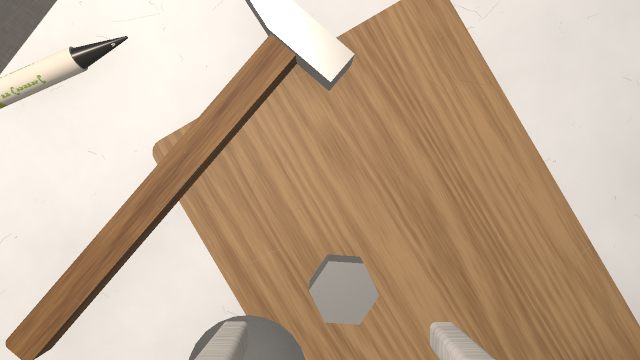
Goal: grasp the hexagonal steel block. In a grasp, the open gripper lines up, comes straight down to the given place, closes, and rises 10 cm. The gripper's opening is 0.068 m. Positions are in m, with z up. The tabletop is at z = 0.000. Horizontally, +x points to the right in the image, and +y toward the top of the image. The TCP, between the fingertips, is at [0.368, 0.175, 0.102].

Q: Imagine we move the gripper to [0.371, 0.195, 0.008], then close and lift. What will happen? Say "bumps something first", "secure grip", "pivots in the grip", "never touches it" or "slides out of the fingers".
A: never touches it

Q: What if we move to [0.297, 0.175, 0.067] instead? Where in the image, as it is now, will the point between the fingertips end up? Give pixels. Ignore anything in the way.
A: [181, 305]

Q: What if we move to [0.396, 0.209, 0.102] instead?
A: [412, 244]

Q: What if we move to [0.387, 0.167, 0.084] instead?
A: [381, 336]

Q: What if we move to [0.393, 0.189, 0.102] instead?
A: [404, 297]

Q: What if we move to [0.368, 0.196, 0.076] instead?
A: [335, 264]
